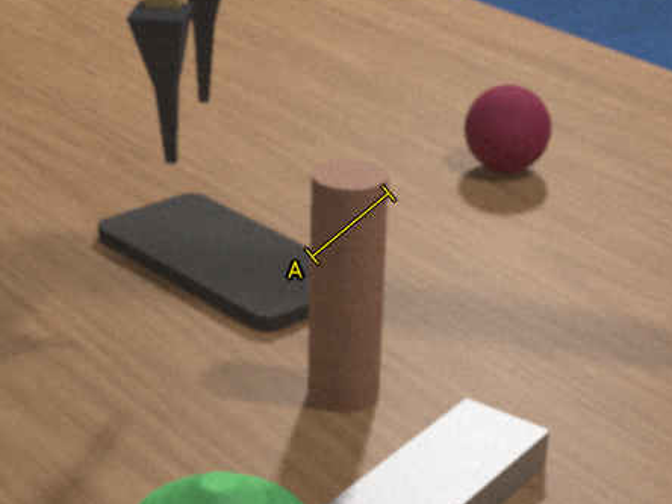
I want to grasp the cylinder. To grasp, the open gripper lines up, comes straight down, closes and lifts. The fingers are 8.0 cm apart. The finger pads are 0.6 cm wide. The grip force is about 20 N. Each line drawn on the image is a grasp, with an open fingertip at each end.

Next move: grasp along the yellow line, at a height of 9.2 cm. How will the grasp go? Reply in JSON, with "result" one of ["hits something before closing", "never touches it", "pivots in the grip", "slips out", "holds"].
{"result": "holds"}
